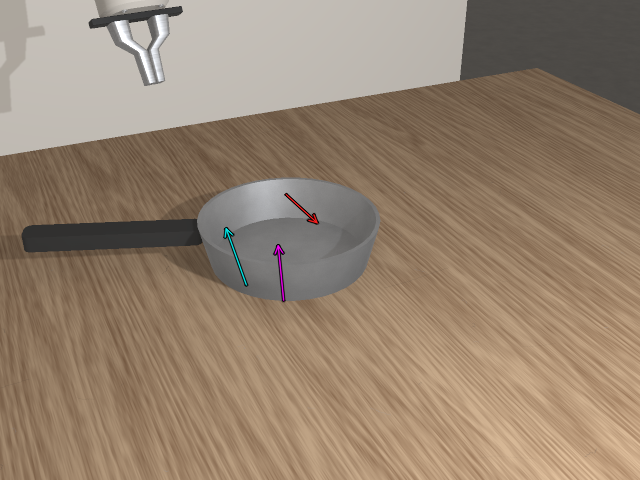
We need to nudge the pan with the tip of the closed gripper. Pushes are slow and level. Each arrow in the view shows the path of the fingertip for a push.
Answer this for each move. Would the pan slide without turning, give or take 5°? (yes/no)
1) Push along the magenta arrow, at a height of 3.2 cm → yes
